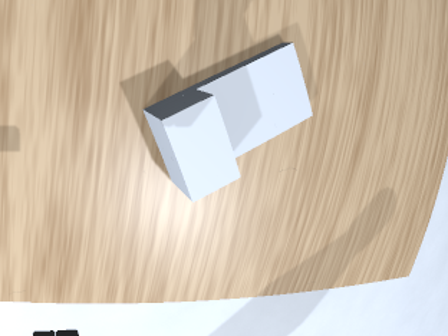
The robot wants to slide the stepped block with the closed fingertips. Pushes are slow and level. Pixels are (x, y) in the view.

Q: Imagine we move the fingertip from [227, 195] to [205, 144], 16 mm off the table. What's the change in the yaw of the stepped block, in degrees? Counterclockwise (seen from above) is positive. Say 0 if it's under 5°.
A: -26
